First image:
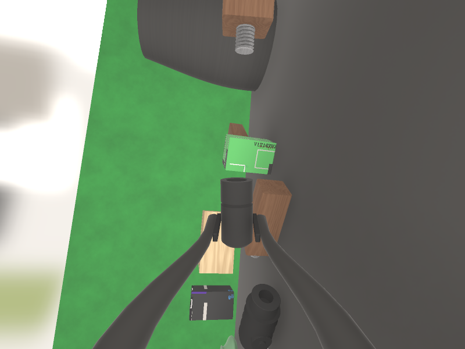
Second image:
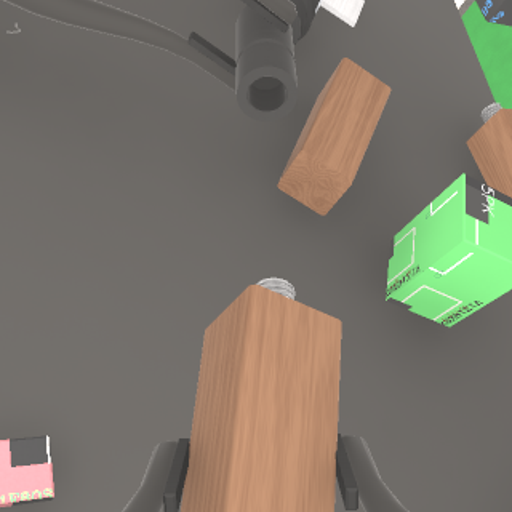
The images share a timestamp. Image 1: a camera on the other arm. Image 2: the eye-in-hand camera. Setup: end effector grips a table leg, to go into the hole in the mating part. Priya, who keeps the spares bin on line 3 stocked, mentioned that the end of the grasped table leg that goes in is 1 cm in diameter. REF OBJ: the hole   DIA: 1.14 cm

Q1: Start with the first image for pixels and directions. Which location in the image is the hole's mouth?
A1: (236, 179)
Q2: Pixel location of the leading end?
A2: (244, 51)
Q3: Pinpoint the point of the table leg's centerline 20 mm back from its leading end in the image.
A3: (246, 7)
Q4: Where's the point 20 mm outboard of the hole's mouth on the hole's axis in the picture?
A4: (236, 143)
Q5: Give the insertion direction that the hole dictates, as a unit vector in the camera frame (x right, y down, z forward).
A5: [0.01, 0.99, 0.13]
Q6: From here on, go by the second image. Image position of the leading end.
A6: (274, 289)
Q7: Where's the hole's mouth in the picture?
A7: (267, 95)
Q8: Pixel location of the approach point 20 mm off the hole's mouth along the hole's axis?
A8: (269, 140)
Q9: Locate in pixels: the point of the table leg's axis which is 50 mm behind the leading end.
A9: (256, 494)
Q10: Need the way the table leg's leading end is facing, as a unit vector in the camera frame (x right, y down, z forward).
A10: [0.09, -0.85, 0.51]
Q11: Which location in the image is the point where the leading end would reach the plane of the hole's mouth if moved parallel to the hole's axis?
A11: (265, 110)
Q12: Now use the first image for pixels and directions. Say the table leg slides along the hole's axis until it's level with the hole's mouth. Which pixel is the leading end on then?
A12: (244, 179)
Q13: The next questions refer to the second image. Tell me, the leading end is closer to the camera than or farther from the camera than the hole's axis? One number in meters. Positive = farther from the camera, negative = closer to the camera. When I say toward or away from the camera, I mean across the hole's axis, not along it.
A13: 0.0049
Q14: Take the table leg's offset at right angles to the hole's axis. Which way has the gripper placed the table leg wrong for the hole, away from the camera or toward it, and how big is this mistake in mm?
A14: Away from the camera, 4.9 mm.
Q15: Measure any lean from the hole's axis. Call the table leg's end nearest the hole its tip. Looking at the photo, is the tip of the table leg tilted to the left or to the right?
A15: To the right.
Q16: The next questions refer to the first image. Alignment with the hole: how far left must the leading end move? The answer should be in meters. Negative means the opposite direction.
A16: 0.0043
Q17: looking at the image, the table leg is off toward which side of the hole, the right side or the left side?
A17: the right side
